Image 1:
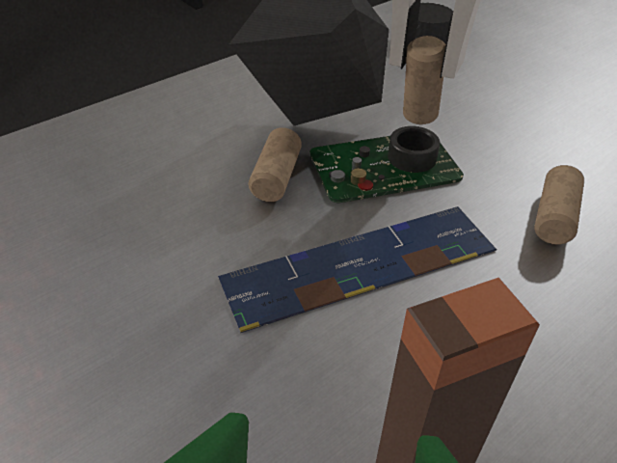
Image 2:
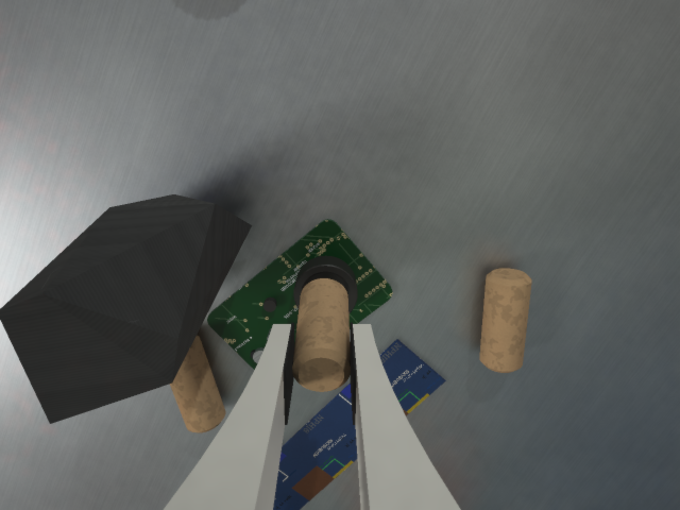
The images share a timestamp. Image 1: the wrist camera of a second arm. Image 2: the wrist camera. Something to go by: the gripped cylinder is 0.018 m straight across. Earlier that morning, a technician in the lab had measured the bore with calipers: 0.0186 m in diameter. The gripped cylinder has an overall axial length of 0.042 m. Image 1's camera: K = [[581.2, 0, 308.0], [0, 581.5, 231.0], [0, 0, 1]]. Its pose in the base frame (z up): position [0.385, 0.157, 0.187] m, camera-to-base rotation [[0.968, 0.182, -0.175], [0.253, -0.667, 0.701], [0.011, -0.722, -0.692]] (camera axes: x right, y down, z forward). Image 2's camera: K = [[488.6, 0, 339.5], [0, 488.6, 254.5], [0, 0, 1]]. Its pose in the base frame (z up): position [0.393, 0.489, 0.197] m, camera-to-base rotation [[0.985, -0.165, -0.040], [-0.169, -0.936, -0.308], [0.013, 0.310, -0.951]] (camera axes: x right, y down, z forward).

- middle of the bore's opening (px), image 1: (415, 139)
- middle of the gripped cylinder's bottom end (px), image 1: (420, 115)
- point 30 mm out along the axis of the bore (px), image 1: (423, 87)
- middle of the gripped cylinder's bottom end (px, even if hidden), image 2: (324, 295)
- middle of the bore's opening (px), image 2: (325, 295)
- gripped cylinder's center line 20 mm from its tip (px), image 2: (323, 328)
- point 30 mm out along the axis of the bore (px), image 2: (324, 328)
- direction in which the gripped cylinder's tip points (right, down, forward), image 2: [-0.01, -0.50, 0.87]
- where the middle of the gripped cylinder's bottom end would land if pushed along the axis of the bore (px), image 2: (324, 284)
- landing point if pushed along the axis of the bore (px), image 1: (417, 134)
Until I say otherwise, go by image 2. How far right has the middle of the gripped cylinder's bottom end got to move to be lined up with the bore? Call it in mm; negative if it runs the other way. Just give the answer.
0.5
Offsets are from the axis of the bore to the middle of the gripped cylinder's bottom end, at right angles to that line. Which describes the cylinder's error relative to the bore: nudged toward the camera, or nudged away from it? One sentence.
It's nudged toward the camera.
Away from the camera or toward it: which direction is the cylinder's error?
Toward the camera.
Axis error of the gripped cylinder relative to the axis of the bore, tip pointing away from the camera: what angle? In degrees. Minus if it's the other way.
-12
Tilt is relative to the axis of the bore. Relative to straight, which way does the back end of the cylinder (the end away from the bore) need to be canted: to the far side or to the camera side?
Camera side
